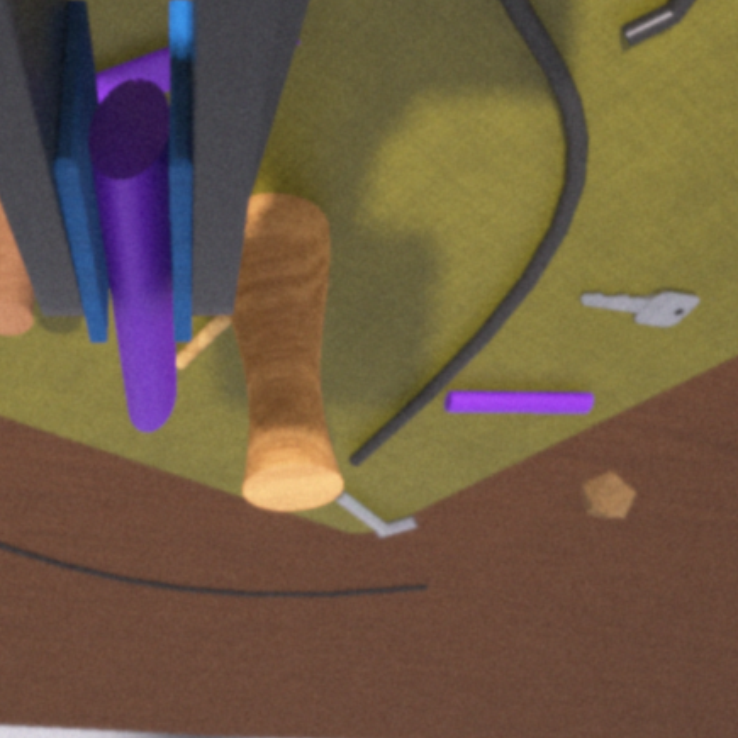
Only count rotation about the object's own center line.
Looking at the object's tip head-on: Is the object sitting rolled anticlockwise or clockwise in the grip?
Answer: Anticlockwise
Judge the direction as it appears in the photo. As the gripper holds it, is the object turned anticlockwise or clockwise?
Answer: Clockwise
